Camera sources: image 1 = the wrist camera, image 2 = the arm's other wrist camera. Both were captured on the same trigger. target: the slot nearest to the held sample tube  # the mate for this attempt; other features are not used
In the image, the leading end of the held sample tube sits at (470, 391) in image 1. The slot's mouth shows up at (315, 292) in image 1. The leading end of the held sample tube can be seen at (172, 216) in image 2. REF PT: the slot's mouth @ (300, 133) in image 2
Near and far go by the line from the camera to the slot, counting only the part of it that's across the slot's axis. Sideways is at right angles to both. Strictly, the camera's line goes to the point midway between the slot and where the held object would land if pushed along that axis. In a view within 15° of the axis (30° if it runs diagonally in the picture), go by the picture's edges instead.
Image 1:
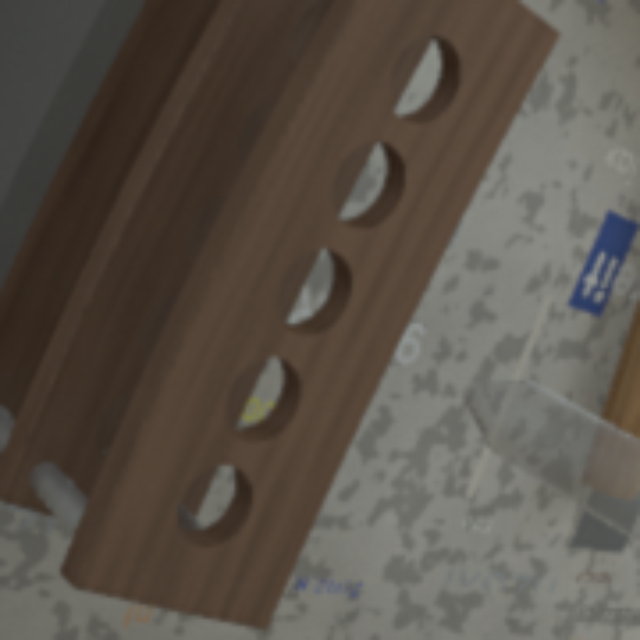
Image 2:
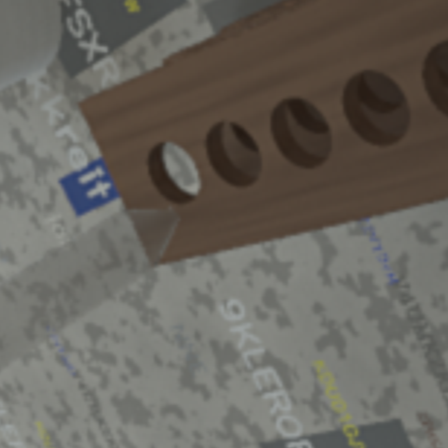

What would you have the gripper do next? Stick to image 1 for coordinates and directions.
It's lined up and straight, so push it straight in.
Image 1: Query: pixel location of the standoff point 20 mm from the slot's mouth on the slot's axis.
(402, 346)
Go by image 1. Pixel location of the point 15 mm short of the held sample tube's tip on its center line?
(554, 441)
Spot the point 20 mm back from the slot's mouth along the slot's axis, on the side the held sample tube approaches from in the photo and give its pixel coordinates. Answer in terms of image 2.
(228, 181)
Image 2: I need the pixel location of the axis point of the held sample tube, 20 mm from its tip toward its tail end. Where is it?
(76, 278)
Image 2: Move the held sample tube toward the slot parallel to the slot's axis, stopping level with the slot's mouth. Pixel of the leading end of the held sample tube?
(301, 130)
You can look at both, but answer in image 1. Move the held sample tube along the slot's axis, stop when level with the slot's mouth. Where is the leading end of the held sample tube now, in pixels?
(315, 296)
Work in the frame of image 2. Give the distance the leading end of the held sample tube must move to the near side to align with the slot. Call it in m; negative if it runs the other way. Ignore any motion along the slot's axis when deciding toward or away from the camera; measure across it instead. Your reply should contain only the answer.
-0.0005
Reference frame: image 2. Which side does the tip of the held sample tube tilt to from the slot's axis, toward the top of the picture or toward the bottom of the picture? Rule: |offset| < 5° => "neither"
neither
